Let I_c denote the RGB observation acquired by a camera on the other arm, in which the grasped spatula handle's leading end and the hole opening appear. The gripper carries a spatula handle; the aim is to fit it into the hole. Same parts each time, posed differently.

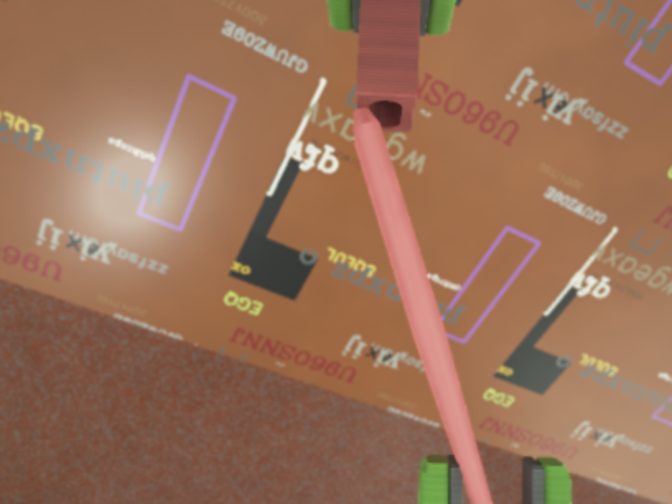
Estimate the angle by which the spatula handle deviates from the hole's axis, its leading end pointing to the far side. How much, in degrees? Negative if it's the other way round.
+1.6
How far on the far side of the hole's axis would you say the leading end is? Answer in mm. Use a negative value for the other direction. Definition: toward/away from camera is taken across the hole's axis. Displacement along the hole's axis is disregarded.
0
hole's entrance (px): (385, 115)

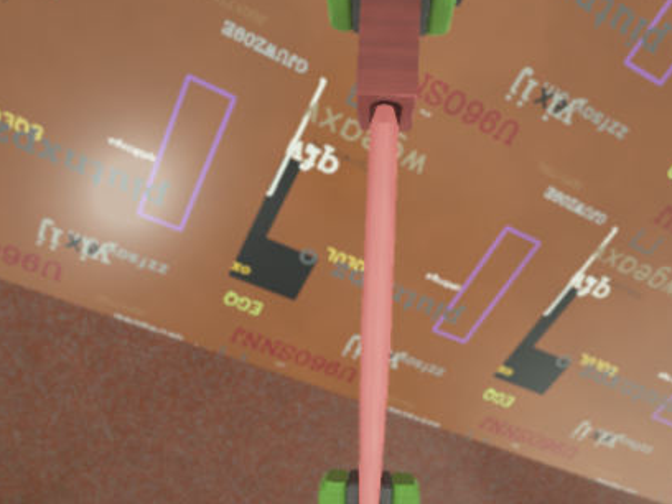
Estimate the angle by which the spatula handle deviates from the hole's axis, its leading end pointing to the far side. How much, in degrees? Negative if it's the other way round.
-2.3
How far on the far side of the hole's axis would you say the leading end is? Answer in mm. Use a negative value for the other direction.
-4
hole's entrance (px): (385, 115)

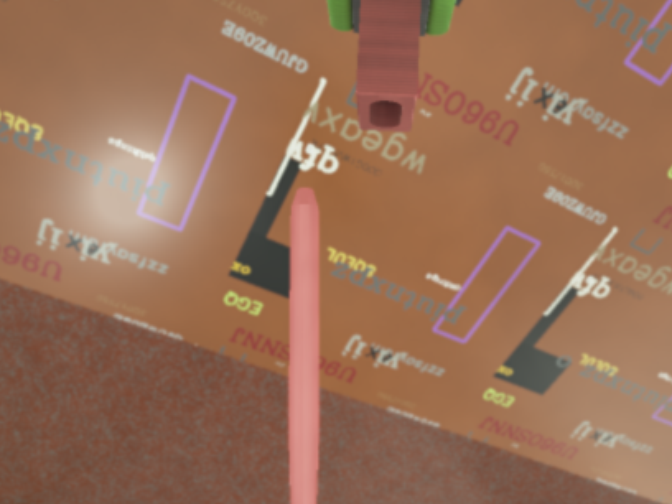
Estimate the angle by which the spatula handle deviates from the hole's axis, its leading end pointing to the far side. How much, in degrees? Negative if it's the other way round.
+5.0
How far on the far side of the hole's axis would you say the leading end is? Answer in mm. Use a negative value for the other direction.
+6
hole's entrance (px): (385, 115)

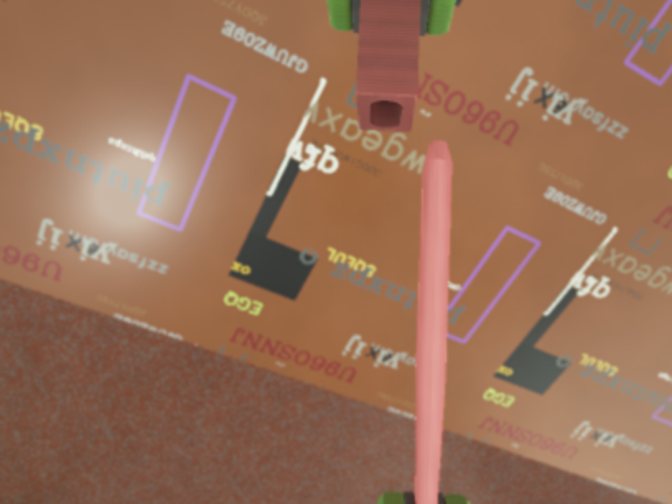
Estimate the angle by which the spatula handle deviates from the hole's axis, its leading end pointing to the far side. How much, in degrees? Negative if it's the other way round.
-3.1
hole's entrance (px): (385, 115)

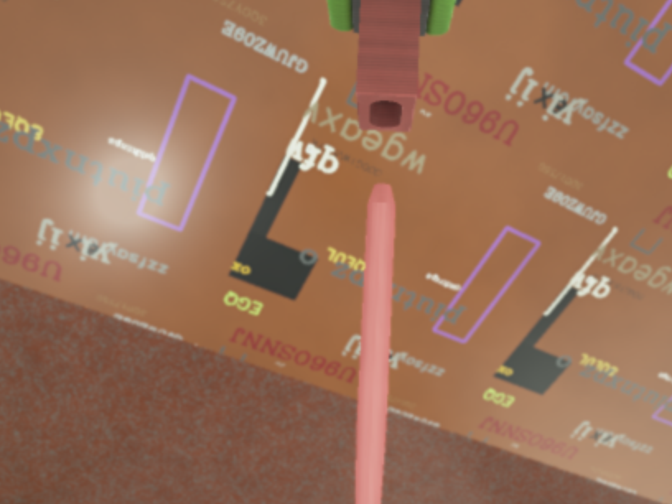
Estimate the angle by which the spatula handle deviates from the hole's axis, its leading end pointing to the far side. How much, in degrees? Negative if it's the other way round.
0.0
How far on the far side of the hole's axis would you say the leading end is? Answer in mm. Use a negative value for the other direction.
0
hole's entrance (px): (385, 115)

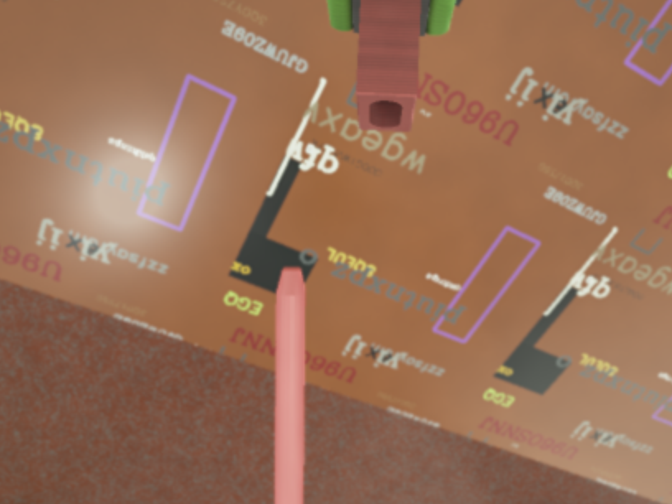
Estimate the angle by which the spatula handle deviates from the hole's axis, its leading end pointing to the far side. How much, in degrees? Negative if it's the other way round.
-10.6
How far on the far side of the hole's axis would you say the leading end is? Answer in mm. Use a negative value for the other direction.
+2
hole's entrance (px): (385, 115)

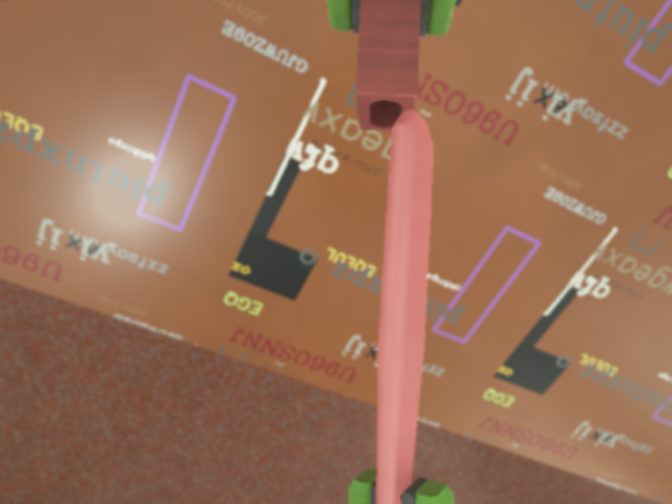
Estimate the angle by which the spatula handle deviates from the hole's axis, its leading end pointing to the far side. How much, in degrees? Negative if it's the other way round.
+4.4
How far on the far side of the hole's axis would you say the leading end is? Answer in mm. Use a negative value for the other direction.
0
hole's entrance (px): (385, 115)

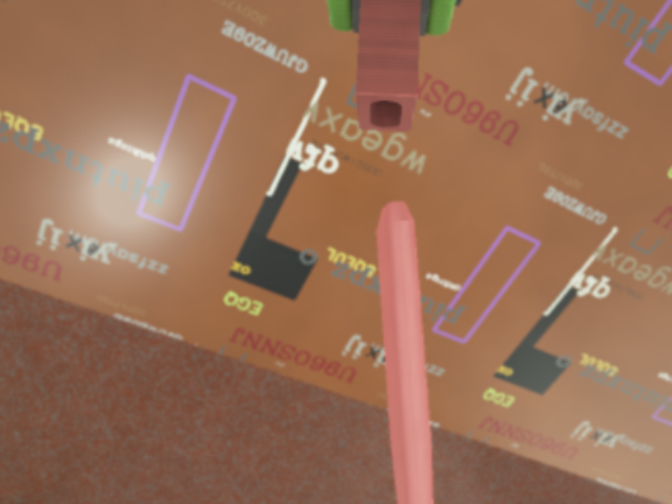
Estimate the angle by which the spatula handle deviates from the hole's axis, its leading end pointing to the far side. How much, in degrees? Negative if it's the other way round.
-0.6
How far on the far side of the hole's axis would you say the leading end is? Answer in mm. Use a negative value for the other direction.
+1
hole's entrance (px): (385, 115)
